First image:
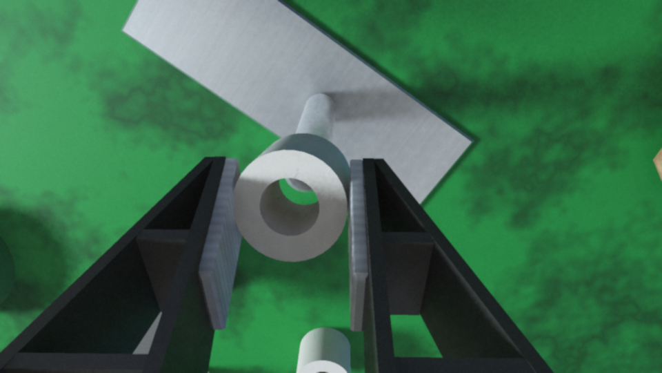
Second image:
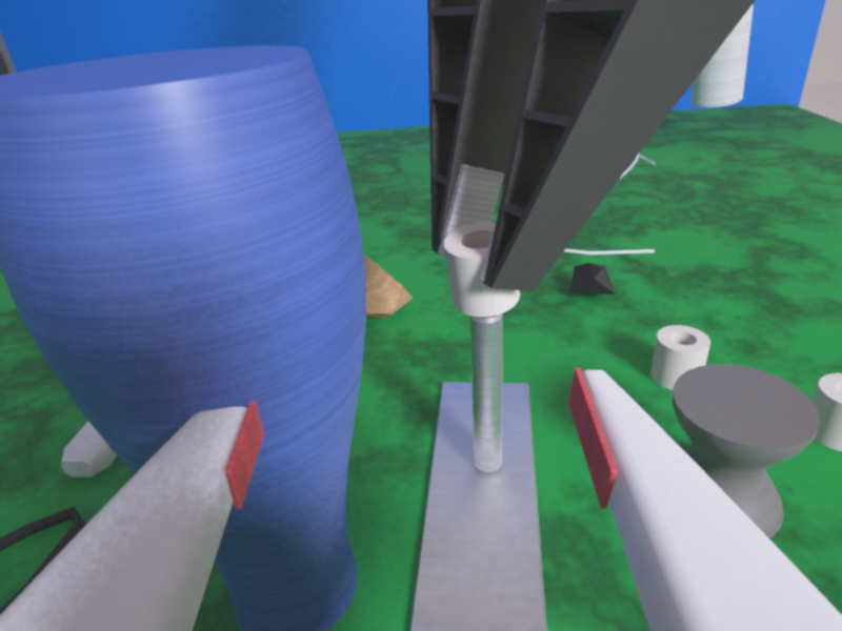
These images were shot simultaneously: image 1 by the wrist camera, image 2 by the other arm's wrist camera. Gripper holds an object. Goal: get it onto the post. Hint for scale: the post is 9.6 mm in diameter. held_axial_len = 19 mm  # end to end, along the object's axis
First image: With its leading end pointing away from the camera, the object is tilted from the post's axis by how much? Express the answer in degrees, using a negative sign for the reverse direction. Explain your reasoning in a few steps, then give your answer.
If it were straight, the object would be seen about 21° from end-on
It's seen about 15° from end-on
Its back end leans 21 - 15 = 6° toward the camera, so its leading end points away from the camera
Final answer: 6
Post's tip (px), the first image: (305, 173)
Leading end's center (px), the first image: (303, 180)
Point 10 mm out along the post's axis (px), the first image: (301, 190)
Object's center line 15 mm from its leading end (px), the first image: (293, 200)
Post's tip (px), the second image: (486, 311)
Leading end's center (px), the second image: (485, 297)
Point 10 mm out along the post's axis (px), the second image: (485, 281)
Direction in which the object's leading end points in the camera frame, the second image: [0.15, 0.80, 0.58]
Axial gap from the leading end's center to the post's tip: 4.9 mm
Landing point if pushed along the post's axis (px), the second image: (485, 311)
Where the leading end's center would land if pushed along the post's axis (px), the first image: (305, 172)
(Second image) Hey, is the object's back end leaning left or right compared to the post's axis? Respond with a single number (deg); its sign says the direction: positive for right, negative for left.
-4
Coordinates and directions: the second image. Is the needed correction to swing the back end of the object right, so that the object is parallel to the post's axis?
Yes
